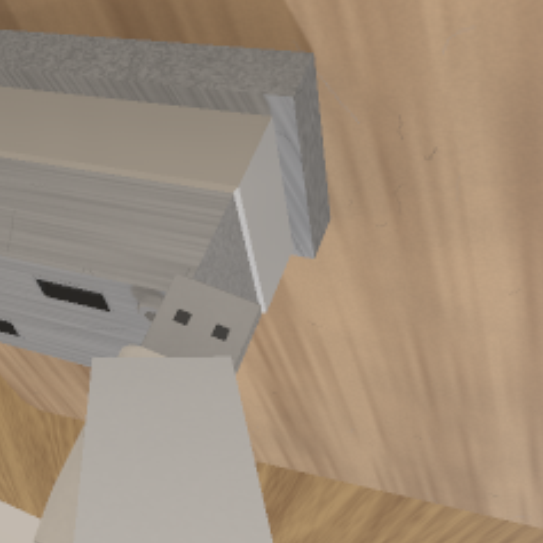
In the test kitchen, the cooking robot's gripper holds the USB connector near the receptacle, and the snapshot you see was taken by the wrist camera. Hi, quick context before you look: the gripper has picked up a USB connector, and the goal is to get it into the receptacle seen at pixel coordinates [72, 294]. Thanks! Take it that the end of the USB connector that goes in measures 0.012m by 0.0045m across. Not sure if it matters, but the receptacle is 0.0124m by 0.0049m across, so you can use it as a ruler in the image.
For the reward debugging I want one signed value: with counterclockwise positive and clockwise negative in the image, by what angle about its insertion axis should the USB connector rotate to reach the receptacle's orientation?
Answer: 15°
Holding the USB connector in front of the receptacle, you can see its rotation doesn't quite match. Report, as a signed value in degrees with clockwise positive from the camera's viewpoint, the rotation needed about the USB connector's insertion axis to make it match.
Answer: -15 degrees
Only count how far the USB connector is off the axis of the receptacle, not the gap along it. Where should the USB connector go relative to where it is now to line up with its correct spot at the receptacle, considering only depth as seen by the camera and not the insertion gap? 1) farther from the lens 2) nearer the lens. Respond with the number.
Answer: 1
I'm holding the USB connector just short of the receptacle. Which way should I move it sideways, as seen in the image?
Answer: Left.
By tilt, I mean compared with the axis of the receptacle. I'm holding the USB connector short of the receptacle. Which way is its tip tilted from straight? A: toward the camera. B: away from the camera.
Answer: A
